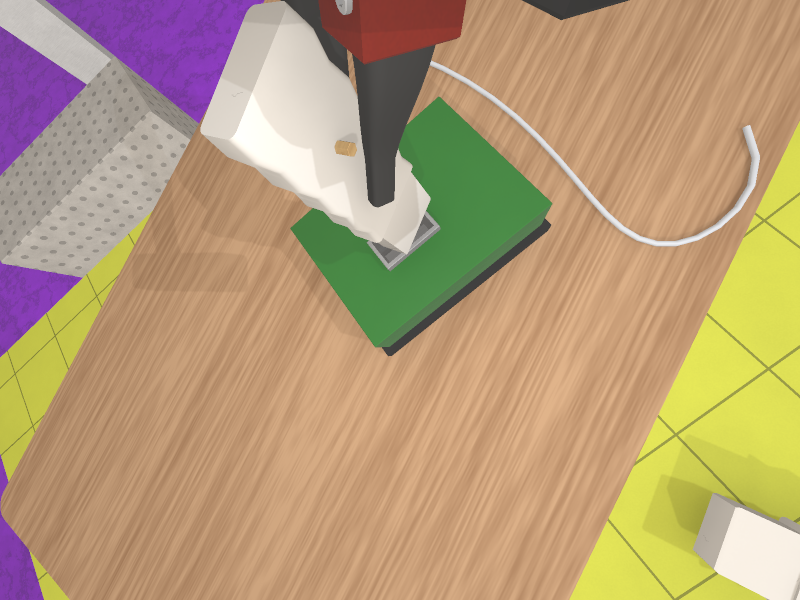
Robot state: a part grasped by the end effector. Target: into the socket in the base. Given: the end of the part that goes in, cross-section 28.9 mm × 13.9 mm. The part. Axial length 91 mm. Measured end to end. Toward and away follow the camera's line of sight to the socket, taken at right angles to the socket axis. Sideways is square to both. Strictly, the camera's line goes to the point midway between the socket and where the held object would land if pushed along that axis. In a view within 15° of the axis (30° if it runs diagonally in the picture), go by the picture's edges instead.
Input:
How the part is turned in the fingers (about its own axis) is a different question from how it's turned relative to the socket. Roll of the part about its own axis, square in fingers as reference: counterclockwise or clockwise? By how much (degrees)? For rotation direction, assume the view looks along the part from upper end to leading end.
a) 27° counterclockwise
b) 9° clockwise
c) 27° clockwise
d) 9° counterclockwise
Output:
a

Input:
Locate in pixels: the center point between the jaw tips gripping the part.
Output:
(361,179)

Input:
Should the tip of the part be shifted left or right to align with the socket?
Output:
left

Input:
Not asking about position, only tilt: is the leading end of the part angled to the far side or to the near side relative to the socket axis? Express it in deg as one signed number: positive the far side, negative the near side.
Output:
-7

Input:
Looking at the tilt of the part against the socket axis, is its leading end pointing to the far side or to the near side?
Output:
near side

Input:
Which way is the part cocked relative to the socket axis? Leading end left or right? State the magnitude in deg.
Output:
10° right

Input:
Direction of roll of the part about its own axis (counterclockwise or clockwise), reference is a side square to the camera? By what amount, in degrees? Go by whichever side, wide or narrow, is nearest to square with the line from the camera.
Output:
22° counterclockwise

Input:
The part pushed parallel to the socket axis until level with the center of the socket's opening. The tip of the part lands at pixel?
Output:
(411,231)

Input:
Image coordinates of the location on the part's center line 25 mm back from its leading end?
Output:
(382,200)

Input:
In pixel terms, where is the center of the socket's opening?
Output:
(402,234)

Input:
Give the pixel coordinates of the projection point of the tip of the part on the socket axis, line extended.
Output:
(397,226)

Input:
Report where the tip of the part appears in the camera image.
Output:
(407,223)

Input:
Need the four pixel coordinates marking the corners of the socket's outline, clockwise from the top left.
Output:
(371,242), (415,204), (434,225), (388,263)

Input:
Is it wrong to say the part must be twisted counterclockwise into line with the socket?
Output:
Yes

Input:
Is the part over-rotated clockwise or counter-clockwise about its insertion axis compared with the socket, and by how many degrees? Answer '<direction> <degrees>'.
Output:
counter-clockwise 27
